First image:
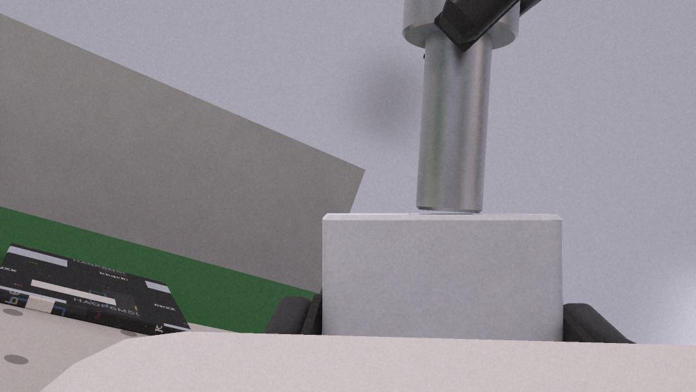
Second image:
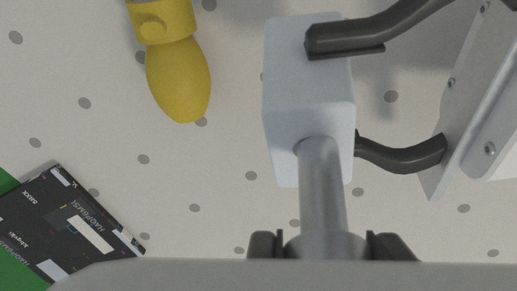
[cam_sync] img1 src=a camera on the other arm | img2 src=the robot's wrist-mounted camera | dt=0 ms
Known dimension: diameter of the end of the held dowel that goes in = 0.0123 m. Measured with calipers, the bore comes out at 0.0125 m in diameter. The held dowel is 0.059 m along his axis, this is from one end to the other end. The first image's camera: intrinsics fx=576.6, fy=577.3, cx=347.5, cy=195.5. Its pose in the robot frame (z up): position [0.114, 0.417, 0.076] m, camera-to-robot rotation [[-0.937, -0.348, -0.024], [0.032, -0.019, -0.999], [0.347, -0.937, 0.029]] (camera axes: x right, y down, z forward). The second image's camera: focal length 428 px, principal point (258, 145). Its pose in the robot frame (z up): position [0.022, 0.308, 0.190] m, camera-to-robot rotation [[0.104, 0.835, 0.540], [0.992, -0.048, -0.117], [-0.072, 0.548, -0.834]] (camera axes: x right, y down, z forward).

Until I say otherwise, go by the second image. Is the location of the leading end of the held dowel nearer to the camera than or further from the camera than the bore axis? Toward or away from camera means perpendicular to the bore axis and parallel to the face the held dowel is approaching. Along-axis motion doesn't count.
nearer
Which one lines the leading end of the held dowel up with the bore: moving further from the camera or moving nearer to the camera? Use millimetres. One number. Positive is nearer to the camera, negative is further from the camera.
-1.0
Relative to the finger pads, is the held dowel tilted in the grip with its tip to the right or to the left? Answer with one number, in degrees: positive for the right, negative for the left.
0
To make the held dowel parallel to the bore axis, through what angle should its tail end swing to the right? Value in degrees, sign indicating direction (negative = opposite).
-1
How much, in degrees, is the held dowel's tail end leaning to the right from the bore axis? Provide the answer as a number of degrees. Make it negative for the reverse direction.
1
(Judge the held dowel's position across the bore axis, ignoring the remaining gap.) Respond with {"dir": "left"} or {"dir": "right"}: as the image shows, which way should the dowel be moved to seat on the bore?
{"dir": "left"}
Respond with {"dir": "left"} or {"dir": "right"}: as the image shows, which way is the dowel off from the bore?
{"dir": "right"}
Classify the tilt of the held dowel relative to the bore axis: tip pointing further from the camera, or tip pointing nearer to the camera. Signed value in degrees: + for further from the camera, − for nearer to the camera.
3
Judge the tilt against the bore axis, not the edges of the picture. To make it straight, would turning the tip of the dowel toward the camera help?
Yes
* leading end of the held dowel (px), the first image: (448, 211)
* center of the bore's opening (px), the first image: (441, 213)
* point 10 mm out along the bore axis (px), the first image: (441, 160)
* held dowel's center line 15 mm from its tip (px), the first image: (453, 131)
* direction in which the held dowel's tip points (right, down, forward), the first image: [-0.06, 1.00, -0.01]
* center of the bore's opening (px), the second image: (313, 149)
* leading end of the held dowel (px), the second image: (317, 148)
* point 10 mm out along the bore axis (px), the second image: (315, 177)
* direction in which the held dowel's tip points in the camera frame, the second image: [0.03, -0.77, 0.64]
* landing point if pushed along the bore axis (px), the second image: (317, 147)
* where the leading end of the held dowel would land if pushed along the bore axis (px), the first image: (448, 214)
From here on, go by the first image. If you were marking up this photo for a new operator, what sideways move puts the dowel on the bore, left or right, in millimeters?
Left, 1.3 mm
